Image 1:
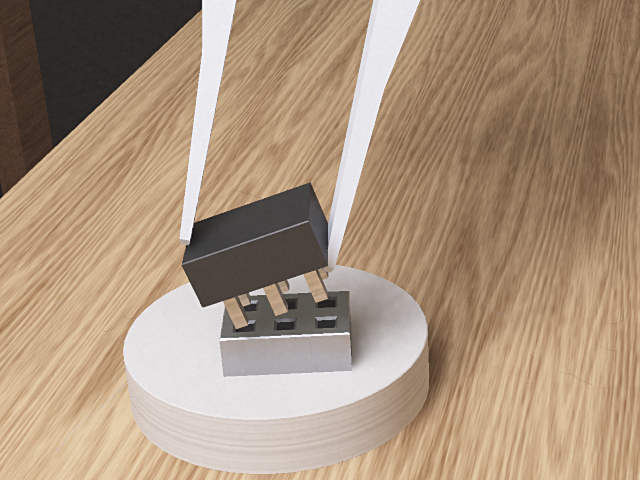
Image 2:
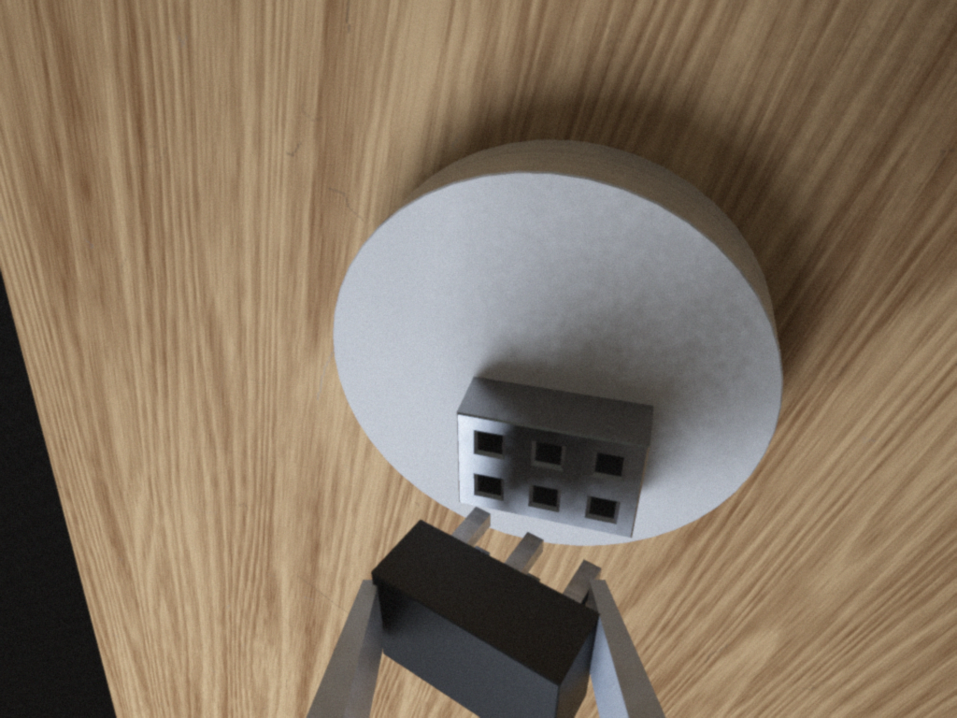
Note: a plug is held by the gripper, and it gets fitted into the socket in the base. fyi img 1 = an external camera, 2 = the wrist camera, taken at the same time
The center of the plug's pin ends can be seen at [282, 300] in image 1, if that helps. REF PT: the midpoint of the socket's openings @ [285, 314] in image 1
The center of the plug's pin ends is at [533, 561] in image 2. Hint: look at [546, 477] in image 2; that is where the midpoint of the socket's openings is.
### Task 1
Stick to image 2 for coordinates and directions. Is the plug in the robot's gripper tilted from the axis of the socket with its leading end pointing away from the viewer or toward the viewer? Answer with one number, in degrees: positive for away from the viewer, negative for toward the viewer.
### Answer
-2
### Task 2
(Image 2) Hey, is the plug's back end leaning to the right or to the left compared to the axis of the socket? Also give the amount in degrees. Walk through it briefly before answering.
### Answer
Leading end at [533, 561]
20 mm back along its center line: [479, 639]
If it were straight, that would be at [511, 651]
The difference has a component of 34.1 px to the left
At about 5.7 px/mm, that's 34.1 / 5.7 = 6.0 mm
Its back end leans asin(6.0 / 20) = 17° that way, so its leading end points to the right
=> 17° left
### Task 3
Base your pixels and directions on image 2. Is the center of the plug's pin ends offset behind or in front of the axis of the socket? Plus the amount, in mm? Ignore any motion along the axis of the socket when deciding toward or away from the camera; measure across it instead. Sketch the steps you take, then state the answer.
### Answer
Image 2: leading end at [533, 561], socket at [546, 477]
Image 1: leading end at [282, 300], socket at [285, 314]
Let g be the gap along the axis, d the offset away from image 2's camera, and s the offset to the right in image 2
s ≈ 1.8 mm
In image 2 it looks 16.6 mm out along the axis: 0.71 g + 0.7 d - 0.01 s = 16.6
In image 1 it looks 4.0 mm out along the axis: 0.87 g - 0.48 d - 0.1 s = 4.0
Solving: g = 11.5 mm, d = 12.1 mm
=> 12.1 mm behind
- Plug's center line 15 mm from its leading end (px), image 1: [262, 256]
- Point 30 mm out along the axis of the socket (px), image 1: [278, 223]
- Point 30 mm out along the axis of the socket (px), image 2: [512, 602]
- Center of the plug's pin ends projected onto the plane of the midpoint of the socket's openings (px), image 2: [544, 519]
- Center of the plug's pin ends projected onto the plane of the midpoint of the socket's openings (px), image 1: [285, 335]
